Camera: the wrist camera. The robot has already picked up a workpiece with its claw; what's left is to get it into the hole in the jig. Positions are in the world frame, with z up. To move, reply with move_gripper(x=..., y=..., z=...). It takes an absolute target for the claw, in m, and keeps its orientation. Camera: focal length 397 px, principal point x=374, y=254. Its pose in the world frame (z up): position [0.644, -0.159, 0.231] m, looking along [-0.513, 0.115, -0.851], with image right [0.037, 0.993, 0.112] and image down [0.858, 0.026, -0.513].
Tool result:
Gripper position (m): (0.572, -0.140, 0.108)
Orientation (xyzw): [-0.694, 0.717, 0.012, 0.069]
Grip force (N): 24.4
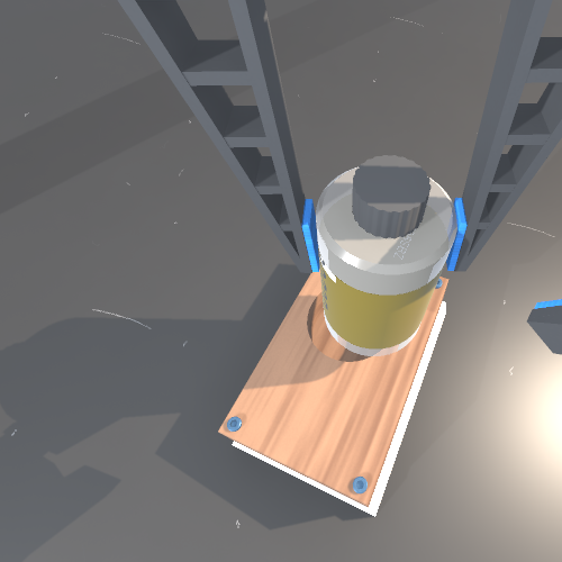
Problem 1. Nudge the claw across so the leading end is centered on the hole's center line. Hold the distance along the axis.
move_gripper(x=0.564, y=-0.151, z=0.106)

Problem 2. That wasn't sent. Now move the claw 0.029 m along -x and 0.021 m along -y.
move_gripper(x=0.543, y=-0.161, z=0.108)

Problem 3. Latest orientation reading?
[-0.694, 0.717, 0.012, 0.069]
